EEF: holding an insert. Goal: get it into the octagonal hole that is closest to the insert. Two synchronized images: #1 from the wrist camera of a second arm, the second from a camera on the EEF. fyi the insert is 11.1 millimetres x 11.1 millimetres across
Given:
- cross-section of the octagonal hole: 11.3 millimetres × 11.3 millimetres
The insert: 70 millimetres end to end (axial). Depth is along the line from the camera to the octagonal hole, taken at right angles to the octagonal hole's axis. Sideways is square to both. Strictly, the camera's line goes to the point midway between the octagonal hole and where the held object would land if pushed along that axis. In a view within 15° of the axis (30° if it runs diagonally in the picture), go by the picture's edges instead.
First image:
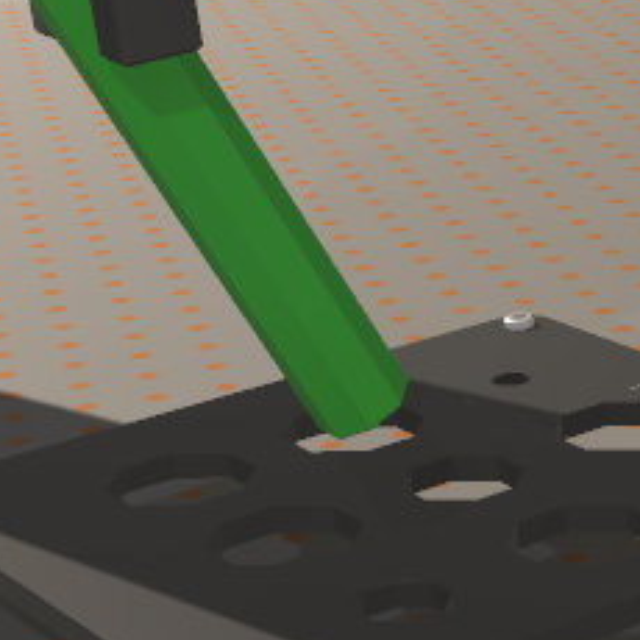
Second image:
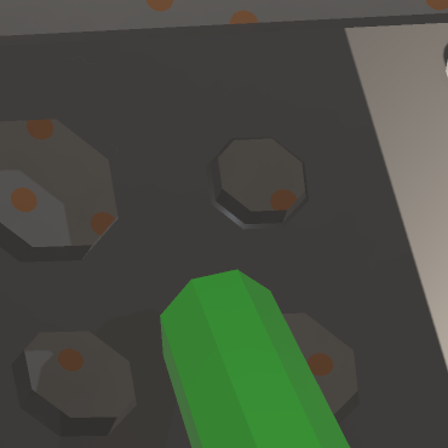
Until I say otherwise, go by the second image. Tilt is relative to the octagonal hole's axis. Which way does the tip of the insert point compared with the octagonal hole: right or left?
Left
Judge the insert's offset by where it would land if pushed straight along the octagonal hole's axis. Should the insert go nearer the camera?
Yes
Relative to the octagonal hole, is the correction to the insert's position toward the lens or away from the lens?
Toward the lens
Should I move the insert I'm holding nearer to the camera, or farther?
I should move it nearer.
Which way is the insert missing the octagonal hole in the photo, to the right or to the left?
It's missing it to the right.
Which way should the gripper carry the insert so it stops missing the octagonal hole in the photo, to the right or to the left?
It should carry it to the left.
